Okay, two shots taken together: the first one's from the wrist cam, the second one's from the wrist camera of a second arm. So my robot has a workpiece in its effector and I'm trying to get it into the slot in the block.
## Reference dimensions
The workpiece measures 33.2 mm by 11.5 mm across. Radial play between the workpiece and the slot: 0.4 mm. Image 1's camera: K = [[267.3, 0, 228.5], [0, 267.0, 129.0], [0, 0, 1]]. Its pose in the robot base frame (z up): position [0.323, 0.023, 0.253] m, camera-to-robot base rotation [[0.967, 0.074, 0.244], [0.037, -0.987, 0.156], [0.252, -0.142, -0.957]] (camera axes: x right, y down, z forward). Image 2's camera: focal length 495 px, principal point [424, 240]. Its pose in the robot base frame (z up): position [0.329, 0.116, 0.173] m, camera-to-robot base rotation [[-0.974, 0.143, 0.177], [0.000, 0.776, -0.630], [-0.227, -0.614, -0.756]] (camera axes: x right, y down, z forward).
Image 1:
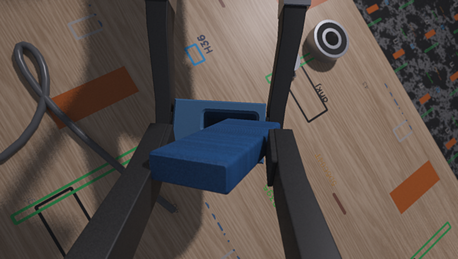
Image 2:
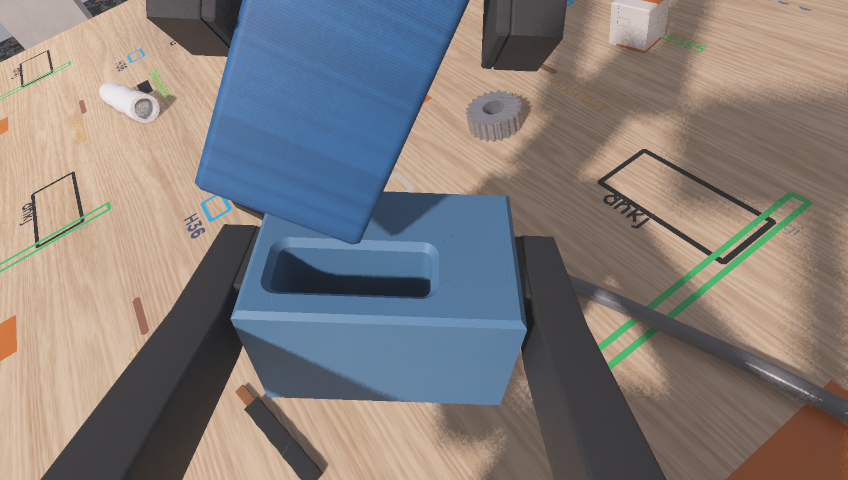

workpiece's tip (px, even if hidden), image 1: [252, 129]
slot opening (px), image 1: [229, 121]
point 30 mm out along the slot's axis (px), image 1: [229, 113]
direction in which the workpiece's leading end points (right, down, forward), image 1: [0.41, -0.21, 0.89]
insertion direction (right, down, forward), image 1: [0.01, 0.11, 0.99]
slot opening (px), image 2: [352, 266]
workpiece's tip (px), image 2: [283, 207]
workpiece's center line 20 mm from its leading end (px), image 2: [315, 118]
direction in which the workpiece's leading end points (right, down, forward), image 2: [-0.42, 0.81, 0.42]
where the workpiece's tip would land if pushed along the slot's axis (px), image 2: [293, 244]
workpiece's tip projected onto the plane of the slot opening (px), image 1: [251, 131]

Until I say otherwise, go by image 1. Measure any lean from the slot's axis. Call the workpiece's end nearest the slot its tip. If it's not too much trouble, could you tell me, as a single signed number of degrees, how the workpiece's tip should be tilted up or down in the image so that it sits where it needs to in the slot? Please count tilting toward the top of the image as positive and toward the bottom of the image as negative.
-18°

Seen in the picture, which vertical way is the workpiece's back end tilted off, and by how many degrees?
Down, 18°

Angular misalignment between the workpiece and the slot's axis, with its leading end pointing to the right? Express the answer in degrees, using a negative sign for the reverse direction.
+24

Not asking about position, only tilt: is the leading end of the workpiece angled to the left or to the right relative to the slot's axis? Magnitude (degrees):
24 degrees right

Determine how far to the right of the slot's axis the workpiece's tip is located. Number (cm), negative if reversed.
+1.34

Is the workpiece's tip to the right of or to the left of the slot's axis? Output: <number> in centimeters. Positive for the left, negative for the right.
-1.34

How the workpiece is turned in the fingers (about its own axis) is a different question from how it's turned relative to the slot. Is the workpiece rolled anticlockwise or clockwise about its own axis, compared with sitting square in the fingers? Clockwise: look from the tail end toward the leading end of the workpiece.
anticlockwise

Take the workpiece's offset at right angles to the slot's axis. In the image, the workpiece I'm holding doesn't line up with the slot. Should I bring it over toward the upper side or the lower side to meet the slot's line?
upper

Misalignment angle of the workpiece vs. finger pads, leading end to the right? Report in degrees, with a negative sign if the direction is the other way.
+22

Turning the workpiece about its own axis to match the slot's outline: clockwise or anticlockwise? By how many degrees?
1 degree anticlockwise
